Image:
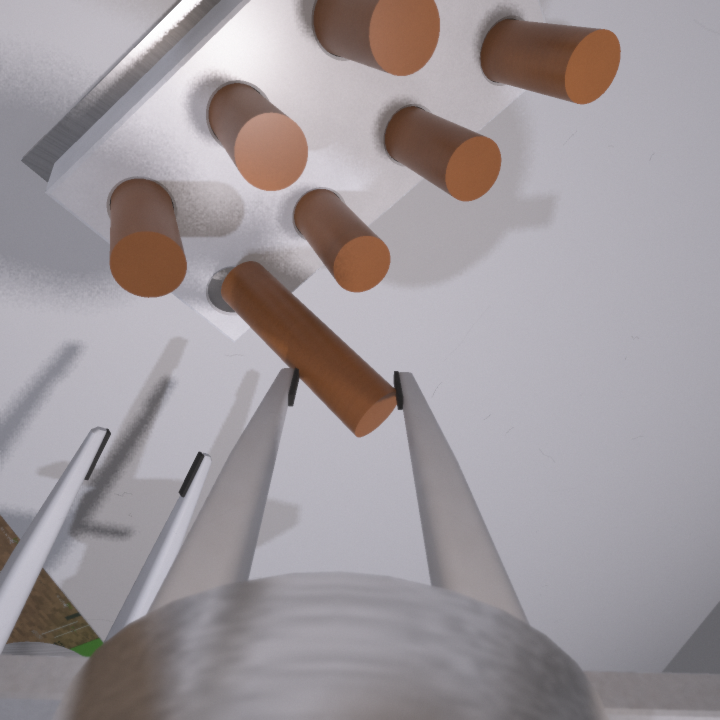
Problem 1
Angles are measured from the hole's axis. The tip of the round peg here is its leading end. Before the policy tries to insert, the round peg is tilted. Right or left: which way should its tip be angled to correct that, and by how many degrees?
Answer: Right, 18.4 degrees
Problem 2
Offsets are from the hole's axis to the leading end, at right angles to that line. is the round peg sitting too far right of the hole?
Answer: yes
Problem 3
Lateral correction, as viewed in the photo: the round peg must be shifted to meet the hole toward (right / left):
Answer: Left
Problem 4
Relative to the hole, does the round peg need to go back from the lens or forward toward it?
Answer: Back from the lens, 5.5 mm.
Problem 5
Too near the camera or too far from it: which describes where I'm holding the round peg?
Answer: Too near the camera.
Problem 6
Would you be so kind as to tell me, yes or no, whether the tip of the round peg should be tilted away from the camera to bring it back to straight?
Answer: Yes
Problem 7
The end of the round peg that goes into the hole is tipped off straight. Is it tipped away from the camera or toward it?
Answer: toward
